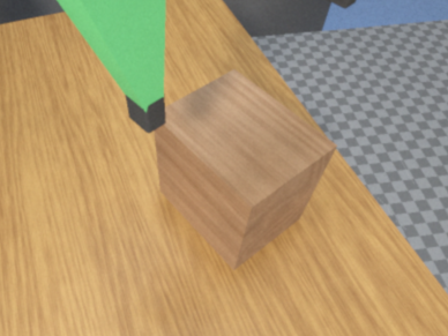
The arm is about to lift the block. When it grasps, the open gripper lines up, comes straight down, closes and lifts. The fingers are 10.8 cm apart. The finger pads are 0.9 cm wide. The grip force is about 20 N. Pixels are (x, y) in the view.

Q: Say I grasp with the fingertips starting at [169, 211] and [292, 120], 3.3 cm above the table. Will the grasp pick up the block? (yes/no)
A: yes
